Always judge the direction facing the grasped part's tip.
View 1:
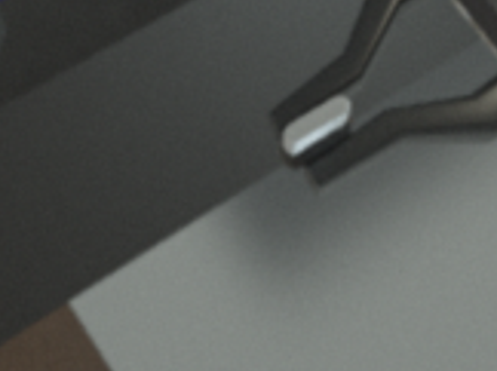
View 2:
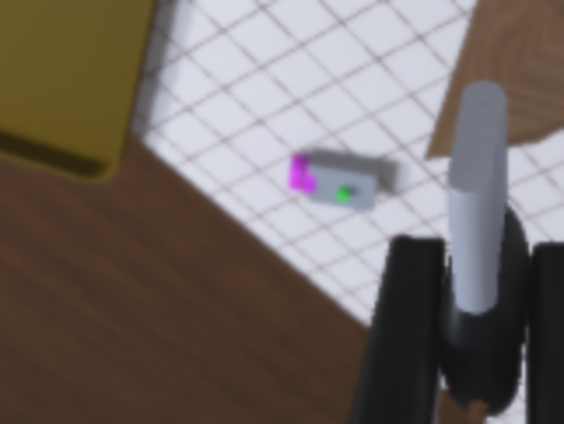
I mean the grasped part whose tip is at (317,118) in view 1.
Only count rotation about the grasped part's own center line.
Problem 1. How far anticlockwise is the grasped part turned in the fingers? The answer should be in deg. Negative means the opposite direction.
-4
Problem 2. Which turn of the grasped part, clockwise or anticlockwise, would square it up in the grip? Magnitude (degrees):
anticlockwise, 4°
